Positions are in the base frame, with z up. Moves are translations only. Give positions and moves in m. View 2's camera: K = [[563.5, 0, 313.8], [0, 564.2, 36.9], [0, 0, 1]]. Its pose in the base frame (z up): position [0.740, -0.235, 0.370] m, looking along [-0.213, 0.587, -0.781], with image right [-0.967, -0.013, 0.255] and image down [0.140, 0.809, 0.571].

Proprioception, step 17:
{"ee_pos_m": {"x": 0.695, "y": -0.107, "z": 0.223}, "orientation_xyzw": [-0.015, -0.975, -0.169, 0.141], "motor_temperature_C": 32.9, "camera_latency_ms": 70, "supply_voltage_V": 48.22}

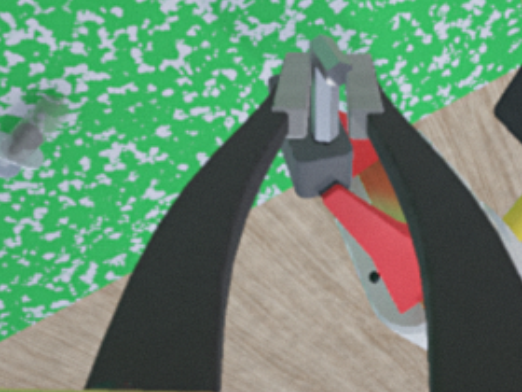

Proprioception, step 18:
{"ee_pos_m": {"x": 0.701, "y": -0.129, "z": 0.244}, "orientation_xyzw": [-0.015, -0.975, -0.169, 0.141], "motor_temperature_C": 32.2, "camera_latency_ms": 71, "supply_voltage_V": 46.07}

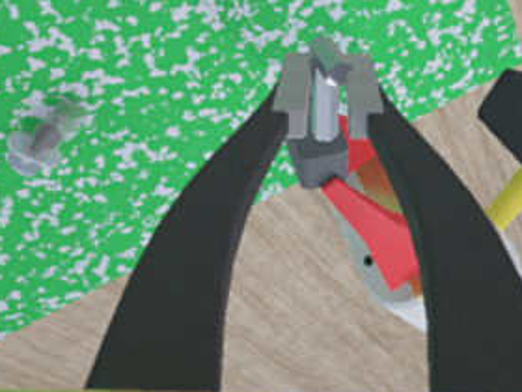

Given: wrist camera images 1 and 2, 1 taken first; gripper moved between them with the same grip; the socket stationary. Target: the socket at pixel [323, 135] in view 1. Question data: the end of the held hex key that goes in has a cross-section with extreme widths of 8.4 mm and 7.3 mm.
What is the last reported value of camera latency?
71 ms
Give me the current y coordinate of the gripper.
-0.129 m
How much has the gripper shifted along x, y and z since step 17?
{"x": 0.006, "y": -0.022, "z": 0.021}
